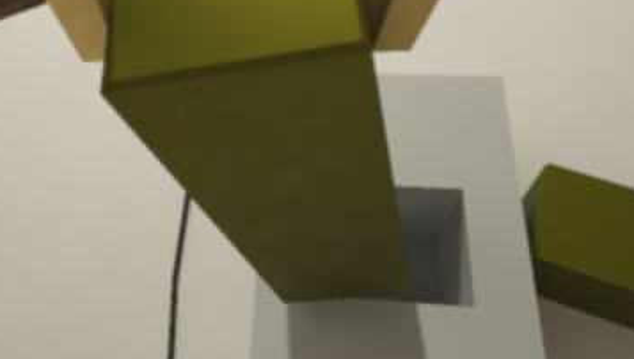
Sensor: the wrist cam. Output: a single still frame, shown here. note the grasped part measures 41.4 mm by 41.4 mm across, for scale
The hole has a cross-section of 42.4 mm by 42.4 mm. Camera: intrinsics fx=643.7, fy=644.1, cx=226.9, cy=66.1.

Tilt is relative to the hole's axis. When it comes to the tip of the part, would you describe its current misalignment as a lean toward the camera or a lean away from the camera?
Away
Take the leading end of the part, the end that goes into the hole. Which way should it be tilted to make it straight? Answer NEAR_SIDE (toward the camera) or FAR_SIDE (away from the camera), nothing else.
NEAR_SIDE
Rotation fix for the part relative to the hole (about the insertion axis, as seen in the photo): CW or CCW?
CW
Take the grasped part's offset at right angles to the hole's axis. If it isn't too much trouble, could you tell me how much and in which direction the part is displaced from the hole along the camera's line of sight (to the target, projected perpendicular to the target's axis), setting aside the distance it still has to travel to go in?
9.7 mm toward the camera
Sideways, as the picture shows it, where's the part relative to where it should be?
Too far left
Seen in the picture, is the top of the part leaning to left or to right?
left
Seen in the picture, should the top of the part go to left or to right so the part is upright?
right
